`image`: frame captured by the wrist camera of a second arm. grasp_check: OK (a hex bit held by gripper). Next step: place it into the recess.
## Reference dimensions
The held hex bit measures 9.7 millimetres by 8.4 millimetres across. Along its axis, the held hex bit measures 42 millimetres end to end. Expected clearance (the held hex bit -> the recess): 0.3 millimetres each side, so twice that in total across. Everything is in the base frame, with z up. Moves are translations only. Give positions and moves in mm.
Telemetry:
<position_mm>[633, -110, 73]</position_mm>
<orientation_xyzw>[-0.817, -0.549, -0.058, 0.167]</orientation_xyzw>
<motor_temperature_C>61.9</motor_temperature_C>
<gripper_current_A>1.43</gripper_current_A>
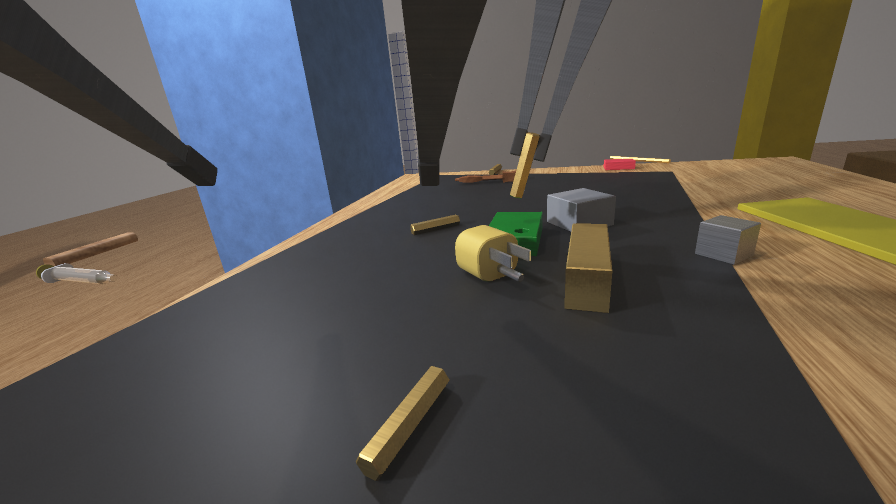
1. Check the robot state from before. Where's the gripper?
[633, -110, 73]

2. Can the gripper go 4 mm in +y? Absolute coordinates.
[633, -106, 73]
